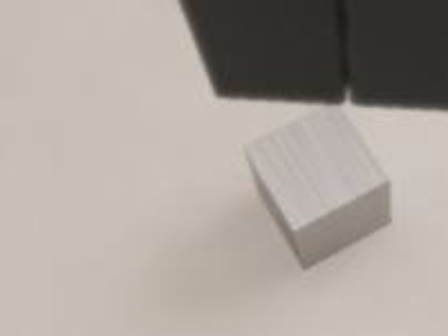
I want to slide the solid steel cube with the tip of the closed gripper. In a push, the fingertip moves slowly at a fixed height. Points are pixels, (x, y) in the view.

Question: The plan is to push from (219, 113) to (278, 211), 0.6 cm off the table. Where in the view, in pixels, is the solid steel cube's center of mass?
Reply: (320, 186)

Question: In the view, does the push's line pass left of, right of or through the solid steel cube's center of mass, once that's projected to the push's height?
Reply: Left of it

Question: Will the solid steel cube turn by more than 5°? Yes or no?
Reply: Yes
